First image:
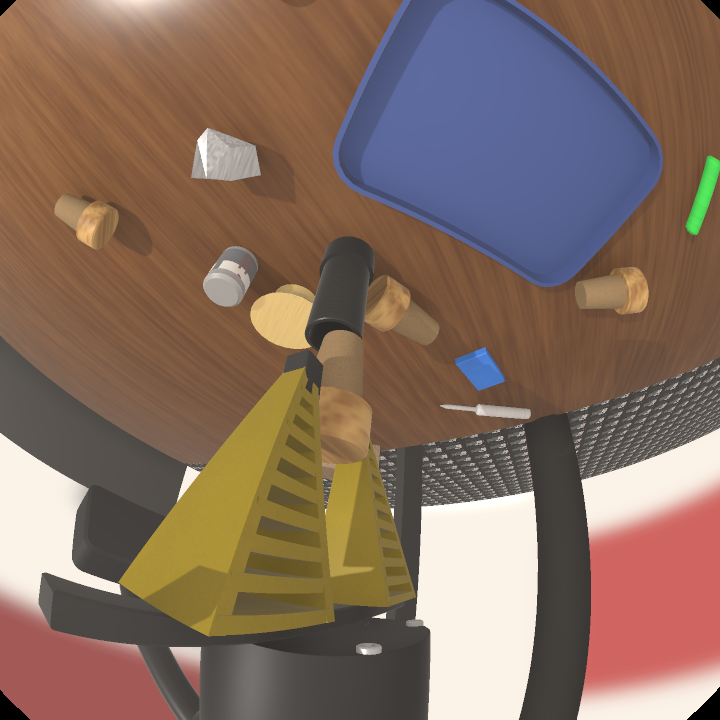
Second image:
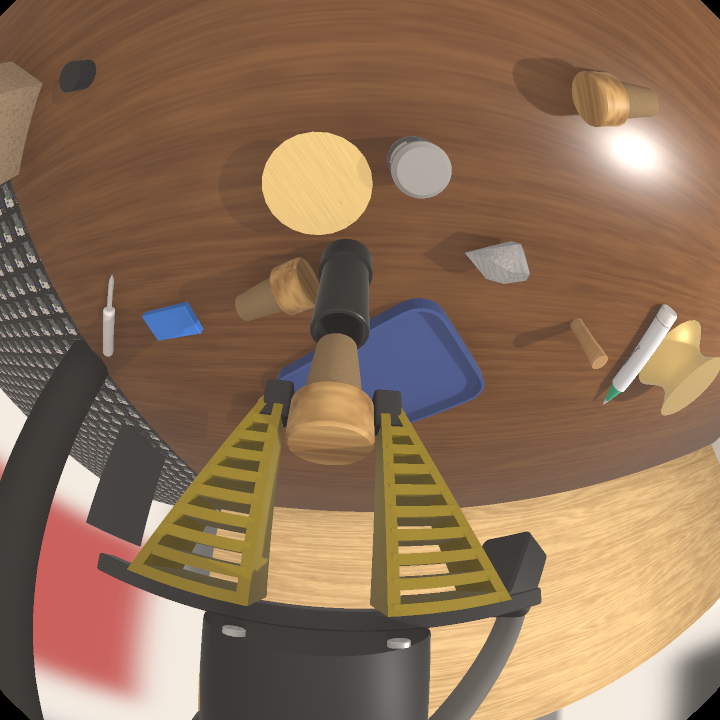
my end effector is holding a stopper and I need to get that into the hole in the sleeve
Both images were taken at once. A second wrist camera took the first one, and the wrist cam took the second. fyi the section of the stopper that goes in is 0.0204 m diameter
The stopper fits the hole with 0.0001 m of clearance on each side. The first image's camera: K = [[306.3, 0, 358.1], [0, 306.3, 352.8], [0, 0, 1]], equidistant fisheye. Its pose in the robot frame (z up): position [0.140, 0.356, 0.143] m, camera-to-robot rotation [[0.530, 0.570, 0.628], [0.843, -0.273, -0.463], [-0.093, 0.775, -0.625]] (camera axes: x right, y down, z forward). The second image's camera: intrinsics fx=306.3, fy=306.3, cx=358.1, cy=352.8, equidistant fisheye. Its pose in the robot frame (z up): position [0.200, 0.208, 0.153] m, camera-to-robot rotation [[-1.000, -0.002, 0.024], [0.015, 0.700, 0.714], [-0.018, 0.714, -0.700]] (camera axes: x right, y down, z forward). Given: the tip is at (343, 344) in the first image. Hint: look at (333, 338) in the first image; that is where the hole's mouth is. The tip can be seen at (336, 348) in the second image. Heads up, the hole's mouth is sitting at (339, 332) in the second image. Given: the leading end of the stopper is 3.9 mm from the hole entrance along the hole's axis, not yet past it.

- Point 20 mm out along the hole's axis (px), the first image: (325, 378)
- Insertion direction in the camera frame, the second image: [0.02, -0.71, 0.70]
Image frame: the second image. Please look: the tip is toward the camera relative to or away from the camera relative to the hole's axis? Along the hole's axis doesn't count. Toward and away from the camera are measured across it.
Away
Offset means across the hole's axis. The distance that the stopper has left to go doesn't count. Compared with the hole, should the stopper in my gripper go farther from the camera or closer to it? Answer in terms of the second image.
It should go closer to the camera.
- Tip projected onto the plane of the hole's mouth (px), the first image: (344, 336)
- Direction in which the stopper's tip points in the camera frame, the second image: [0.01, -0.70, 0.71]
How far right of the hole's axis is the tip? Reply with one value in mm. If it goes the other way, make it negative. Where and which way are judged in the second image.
-0.5
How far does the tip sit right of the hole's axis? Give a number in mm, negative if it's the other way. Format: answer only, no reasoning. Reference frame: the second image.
-0.5
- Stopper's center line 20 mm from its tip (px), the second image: (333, 386)
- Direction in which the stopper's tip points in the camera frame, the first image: [0.11, -0.77, 0.62]
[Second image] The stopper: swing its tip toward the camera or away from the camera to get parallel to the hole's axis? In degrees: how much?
1° toward
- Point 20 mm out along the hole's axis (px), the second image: (336, 370)
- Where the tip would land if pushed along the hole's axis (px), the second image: (337, 341)
